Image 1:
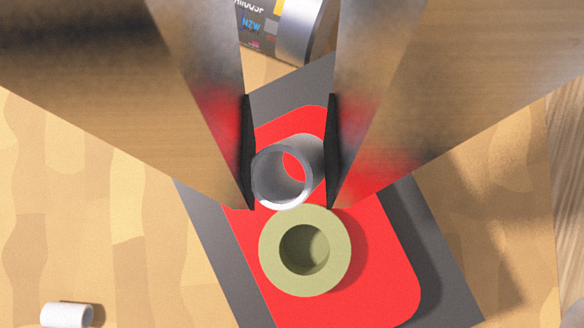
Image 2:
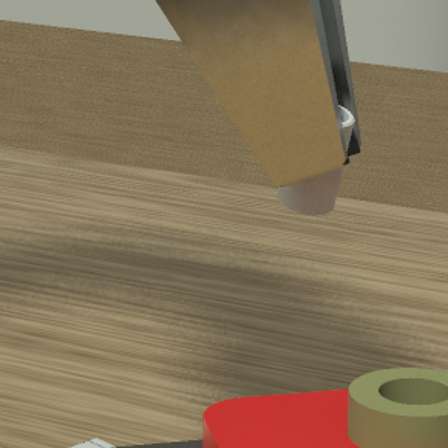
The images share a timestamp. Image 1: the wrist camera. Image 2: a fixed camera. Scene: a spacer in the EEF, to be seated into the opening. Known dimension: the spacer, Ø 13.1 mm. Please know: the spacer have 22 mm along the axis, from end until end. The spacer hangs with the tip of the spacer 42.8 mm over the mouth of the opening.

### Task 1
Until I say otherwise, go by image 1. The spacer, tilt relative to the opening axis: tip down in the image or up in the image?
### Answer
Up
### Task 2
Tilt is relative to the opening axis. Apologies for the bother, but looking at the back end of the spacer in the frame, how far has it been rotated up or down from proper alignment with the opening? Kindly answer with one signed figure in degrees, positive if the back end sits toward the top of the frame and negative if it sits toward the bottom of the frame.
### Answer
-12°
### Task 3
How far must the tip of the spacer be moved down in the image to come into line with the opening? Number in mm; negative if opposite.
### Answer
27
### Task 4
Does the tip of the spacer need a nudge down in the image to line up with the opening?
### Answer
Yes
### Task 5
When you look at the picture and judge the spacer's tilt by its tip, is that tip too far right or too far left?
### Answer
The tip is too far right.
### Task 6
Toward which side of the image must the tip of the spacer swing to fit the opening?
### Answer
Left
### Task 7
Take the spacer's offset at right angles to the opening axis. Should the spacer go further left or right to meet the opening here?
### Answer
left
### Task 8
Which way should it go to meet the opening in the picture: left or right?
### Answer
Left
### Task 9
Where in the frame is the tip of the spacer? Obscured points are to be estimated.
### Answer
(303, 160)
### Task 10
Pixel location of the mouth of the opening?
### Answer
(304, 249)
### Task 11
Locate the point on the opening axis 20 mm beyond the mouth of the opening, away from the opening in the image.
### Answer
(301, 259)
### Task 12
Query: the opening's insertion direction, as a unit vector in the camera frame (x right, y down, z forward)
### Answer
[0.07, 0.05, 1.00]
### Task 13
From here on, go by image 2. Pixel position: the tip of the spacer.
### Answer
(305, 200)
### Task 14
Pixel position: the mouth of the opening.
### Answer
(415, 391)
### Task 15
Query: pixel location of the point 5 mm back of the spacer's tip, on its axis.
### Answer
(310, 181)
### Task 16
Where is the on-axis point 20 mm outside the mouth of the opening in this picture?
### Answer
(418, 309)
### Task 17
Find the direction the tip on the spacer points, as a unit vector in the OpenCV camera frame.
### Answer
[-0.23, 0.84, 0.49]
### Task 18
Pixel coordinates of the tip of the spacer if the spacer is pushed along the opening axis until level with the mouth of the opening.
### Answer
(301, 378)
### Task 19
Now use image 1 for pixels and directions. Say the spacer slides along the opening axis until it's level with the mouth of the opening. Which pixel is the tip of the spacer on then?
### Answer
(309, 168)
